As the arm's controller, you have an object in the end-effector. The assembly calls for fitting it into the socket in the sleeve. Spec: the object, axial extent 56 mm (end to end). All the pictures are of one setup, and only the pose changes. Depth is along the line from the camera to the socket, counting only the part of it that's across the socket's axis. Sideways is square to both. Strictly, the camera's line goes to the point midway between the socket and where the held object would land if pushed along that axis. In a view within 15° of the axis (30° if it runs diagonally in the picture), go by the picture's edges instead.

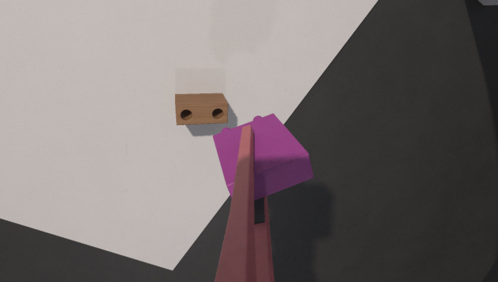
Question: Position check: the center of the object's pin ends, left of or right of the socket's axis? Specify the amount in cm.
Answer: 1.85 cm right

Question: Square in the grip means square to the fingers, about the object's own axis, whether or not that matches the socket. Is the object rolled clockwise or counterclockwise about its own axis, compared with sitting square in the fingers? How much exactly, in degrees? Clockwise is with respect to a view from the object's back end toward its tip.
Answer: 0.0°

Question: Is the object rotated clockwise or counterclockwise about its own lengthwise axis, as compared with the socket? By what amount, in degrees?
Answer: 19.0° counterclockwise

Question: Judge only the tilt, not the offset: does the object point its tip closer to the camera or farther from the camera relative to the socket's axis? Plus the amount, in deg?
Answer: 0.0°

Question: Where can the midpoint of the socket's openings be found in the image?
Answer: (202, 114)

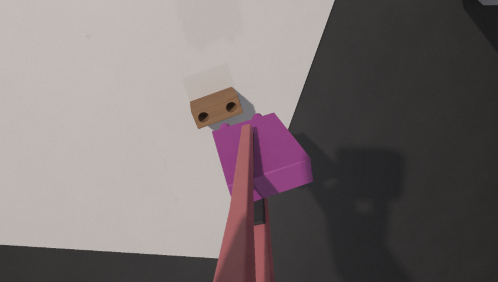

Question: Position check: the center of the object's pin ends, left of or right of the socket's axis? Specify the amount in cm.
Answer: 0.98 cm right

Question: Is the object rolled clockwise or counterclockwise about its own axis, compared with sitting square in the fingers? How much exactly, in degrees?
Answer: 3.5° clockwise

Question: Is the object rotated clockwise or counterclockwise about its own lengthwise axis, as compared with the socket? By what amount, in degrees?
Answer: 3.5° clockwise

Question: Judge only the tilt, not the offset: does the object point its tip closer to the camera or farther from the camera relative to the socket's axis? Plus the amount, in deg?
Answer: 5.1° closer

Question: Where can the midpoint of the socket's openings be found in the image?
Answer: (217, 112)

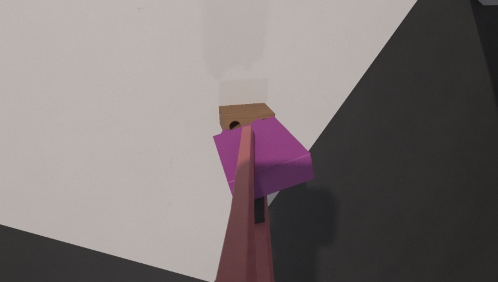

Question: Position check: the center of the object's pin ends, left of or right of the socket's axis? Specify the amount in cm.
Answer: 0.76 cm left

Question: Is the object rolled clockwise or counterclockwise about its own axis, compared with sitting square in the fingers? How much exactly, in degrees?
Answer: 2.7° clockwise

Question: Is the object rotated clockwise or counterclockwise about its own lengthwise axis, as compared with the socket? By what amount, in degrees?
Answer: 14.0° counterclockwise

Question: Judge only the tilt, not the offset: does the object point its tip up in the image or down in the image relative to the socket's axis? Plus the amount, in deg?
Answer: 0.0°

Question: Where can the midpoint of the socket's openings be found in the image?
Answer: (250, 125)

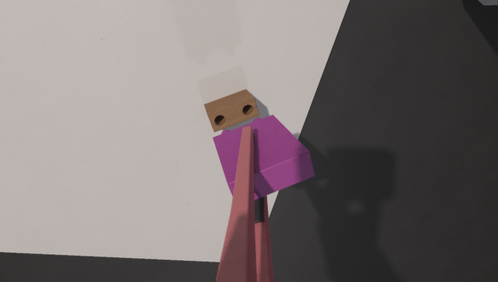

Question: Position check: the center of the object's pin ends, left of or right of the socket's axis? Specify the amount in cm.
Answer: 0.00 cm

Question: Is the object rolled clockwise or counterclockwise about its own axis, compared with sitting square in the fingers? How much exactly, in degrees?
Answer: 0.0°

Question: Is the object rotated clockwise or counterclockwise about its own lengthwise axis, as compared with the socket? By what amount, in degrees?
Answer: 0.0°

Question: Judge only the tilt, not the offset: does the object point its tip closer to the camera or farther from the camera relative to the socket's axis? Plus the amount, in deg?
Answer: 0.0°

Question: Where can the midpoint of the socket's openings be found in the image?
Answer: (234, 115)

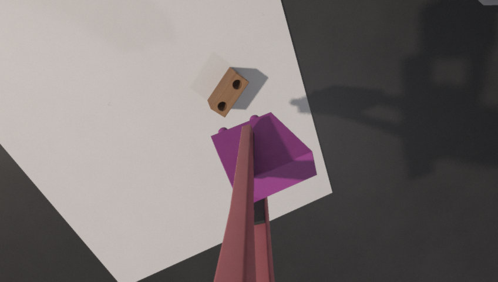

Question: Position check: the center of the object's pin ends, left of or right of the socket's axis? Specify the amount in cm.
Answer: 0.40 cm left

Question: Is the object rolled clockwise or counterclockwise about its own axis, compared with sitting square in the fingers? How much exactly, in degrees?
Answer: 0.1° counterclockwise

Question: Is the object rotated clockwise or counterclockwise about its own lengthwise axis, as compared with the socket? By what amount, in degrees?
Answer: 36.6° clockwise

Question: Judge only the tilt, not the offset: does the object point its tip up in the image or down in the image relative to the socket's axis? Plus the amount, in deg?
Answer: 2.5° up

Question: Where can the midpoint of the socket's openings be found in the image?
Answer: (230, 95)

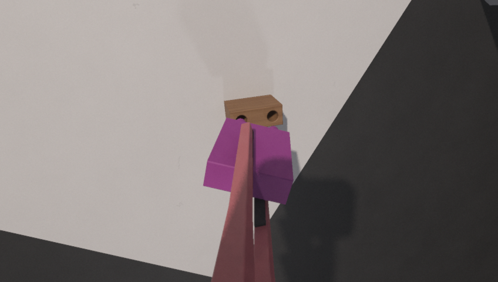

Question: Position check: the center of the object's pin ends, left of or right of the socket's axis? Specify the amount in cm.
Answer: 0.20 cm left

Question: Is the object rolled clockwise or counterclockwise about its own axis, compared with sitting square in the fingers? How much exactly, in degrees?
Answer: 28.2° clockwise

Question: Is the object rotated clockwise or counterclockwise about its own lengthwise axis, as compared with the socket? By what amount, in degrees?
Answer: 16.1° clockwise

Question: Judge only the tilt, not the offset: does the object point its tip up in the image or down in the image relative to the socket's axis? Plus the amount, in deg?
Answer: 1.8° up

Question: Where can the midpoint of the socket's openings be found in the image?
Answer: (257, 118)

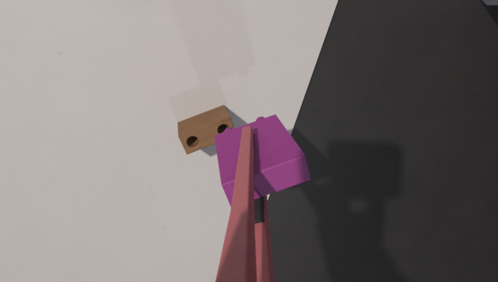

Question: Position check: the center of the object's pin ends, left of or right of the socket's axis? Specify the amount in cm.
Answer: 2.05 cm right

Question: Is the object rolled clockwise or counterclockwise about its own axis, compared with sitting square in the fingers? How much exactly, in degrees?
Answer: 0.0°

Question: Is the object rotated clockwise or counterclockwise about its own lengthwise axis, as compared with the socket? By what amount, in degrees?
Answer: 0.5° clockwise

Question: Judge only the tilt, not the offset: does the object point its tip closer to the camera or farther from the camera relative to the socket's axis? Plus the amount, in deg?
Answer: 0.1° closer

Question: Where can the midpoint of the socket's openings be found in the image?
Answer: (208, 136)

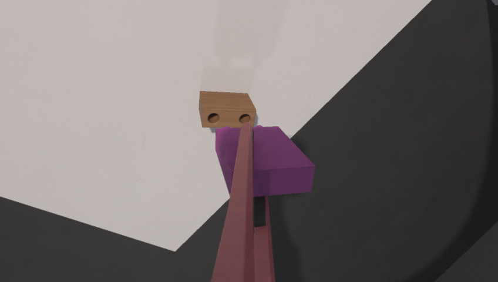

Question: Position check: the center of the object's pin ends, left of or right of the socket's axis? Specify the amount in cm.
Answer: 0.46 cm right

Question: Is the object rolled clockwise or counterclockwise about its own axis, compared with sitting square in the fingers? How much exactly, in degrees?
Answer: 20.0° clockwise

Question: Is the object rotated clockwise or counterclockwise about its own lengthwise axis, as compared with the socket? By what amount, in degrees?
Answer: 3.5° counterclockwise

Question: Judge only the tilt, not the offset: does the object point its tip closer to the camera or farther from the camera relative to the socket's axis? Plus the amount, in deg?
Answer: 10.2° farther

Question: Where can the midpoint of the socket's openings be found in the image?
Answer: (229, 119)
